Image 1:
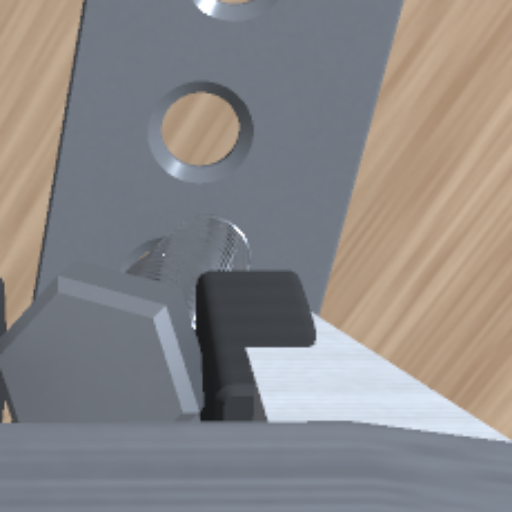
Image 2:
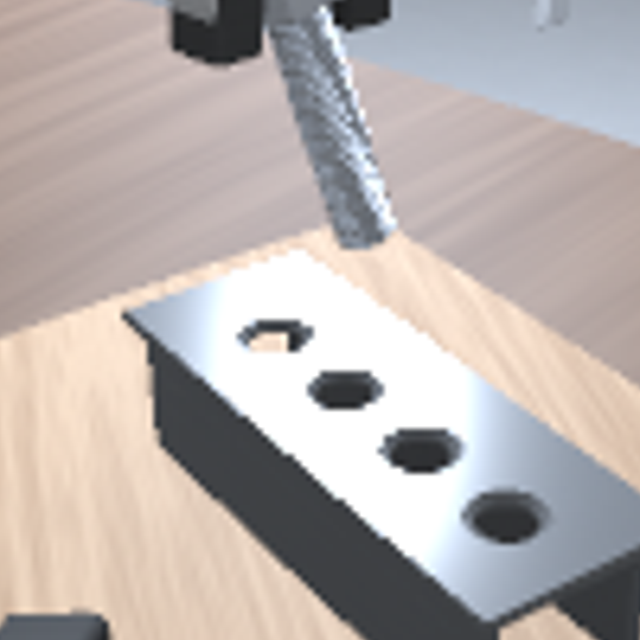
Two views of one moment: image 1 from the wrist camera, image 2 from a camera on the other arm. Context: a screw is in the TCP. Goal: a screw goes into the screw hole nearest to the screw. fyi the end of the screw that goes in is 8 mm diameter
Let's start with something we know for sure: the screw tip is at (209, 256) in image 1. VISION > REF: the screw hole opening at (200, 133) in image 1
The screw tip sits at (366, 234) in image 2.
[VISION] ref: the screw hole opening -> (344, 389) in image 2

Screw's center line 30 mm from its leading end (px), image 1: (124, 347)
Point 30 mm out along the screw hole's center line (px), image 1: (208, 232)
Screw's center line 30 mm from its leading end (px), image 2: (299, 26)
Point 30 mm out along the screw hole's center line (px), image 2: (342, 192)
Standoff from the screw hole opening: 2.5 cm
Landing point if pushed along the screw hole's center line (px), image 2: (367, 399)
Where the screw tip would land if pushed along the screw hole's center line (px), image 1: (202, 169)
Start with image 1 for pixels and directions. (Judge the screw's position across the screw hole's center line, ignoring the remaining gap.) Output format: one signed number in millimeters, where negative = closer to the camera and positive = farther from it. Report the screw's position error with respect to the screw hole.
4
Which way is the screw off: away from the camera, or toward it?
away
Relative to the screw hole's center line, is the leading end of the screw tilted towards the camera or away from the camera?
Away
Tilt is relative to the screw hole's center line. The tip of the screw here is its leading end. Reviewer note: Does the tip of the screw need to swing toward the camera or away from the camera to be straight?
The tip needs to swing 10° toward the camera.
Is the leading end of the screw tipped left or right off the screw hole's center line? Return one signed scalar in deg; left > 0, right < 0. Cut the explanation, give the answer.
-12
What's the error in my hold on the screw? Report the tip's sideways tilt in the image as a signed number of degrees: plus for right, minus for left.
12°
